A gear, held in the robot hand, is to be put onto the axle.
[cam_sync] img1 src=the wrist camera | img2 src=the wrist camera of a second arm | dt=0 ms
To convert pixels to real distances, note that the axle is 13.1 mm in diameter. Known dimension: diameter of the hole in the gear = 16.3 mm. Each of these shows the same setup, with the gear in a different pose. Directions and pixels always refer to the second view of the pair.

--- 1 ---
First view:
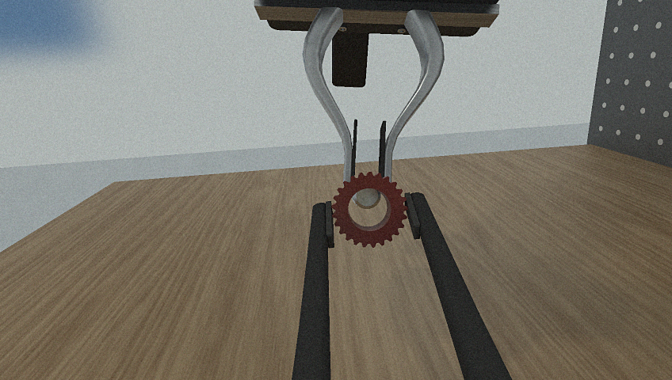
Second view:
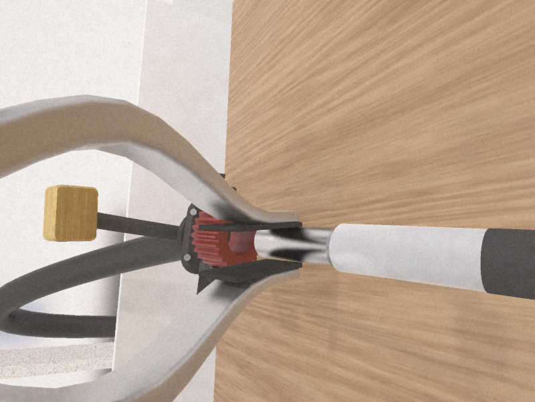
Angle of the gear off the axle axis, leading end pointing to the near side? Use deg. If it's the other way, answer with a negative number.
0.0
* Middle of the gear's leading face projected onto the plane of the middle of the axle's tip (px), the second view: [271, 238]
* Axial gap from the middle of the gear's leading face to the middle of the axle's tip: 17 mm

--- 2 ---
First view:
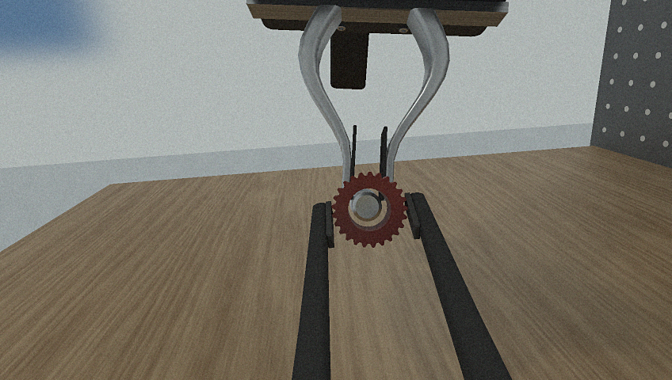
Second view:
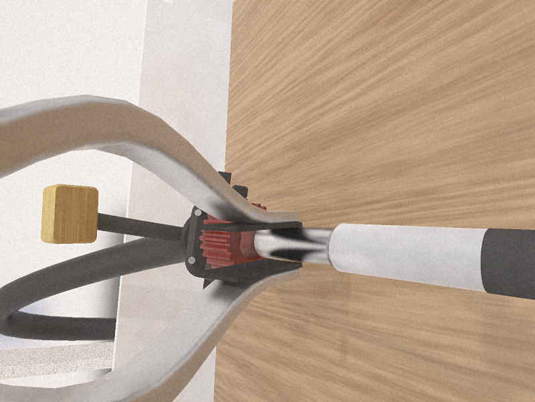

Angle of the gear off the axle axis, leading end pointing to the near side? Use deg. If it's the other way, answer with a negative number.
0.0
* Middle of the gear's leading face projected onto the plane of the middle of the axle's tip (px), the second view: [263, 240]
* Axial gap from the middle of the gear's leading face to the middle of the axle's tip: 5 mm

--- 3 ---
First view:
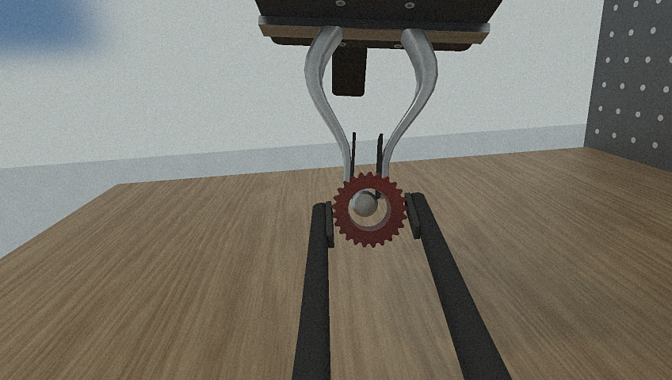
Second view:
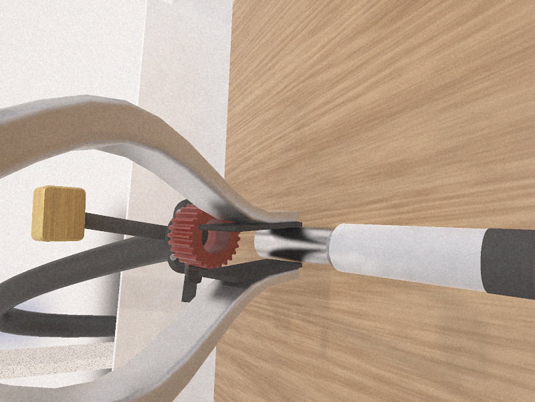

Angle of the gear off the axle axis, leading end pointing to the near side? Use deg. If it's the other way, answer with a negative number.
0.0
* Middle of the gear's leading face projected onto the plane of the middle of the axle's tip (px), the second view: [263, 240]
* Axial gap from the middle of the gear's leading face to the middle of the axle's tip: 29 mm

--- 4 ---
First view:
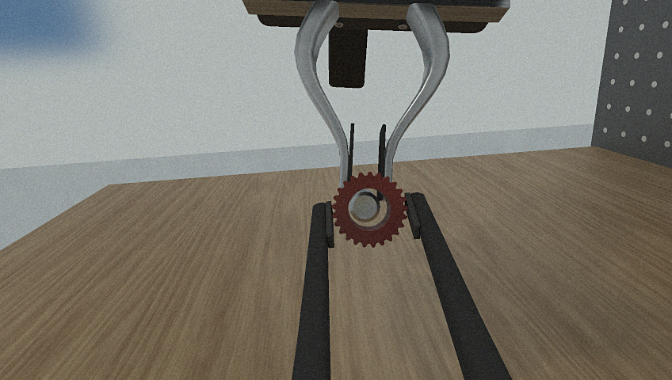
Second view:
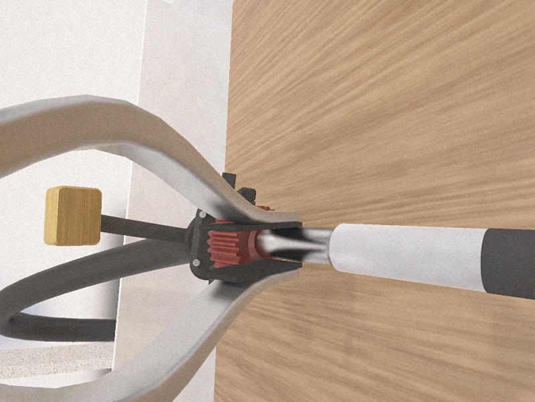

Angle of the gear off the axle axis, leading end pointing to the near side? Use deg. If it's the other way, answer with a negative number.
-0.1
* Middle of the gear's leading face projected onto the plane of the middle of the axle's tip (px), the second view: [263, 243]
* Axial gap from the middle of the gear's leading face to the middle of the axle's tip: 0 mm

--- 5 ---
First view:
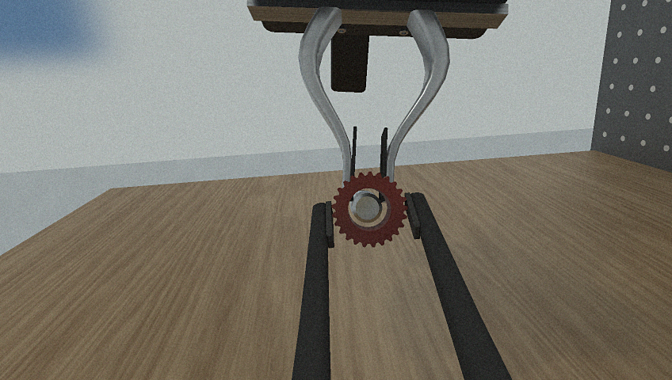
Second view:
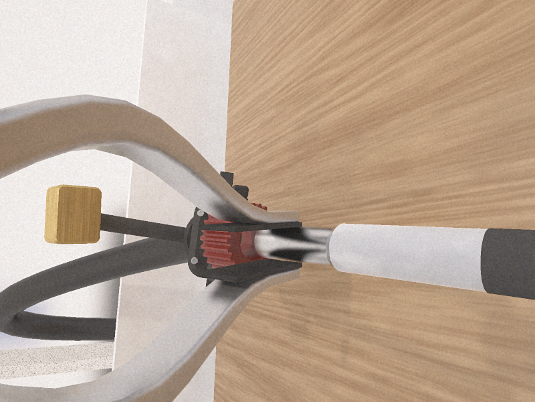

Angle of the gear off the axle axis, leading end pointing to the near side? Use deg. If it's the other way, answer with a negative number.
0.0
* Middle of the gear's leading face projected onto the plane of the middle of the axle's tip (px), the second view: [262, 240]
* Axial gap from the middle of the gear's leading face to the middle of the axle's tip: 4 mm
